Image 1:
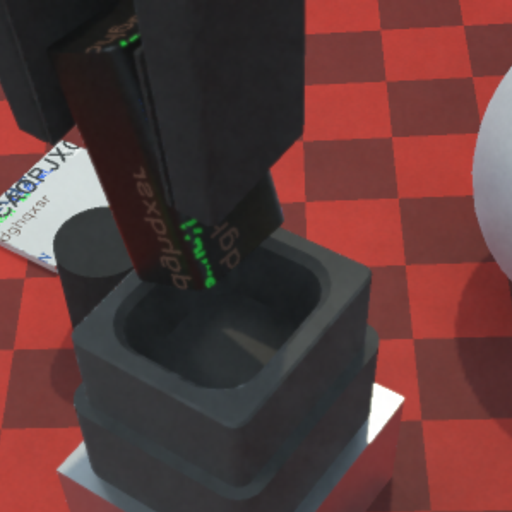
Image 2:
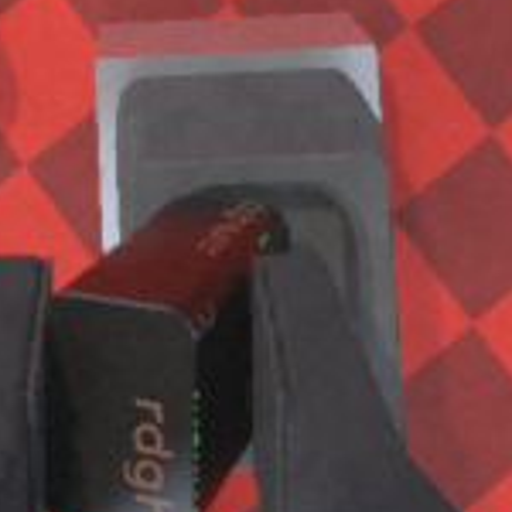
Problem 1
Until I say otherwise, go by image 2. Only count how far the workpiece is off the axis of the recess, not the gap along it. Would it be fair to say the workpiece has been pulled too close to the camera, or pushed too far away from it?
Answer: pulled
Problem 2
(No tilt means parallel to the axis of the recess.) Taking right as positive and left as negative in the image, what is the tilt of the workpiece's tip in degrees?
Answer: 20°
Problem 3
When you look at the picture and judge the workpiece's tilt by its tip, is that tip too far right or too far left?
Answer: The tip is too far right.
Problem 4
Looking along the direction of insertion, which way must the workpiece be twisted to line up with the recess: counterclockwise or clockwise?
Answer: counterclockwise
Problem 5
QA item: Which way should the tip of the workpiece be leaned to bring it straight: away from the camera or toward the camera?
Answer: The tip should be leaned 8° toward the camera.
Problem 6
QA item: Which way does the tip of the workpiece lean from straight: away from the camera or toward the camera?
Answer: The tip leans 8° away from the camera.
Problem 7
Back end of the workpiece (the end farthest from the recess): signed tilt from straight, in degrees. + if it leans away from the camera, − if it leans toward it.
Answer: -8°
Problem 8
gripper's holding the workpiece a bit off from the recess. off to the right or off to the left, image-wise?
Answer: to the left
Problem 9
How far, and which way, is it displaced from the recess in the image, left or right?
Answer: 4 mm left
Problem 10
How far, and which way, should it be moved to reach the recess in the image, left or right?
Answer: 4 mm right
